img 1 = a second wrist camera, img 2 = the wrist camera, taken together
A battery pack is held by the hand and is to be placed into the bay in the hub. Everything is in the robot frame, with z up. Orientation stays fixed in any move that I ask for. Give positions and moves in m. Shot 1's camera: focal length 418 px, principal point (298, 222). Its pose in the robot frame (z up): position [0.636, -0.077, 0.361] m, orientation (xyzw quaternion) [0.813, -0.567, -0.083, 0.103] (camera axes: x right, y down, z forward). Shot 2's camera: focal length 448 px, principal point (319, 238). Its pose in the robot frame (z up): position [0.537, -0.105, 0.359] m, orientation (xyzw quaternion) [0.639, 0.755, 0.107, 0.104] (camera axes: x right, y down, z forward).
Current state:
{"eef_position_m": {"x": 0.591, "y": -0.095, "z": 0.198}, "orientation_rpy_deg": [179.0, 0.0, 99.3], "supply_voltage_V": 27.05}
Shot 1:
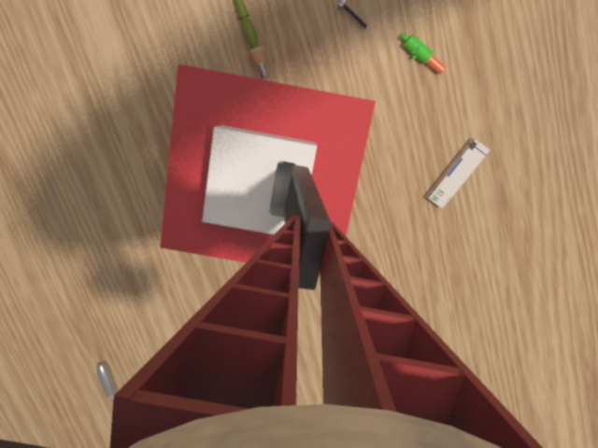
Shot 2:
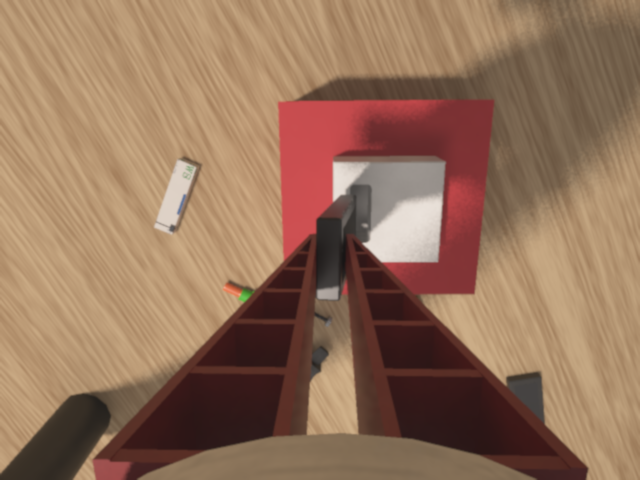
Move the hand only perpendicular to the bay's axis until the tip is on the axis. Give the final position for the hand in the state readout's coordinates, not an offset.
{"x": 0.588, "y": -0.088, "z": 0.198}

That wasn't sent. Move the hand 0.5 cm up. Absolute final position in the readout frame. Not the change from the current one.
{"x": 0.591, "y": -0.095, "z": 0.203}
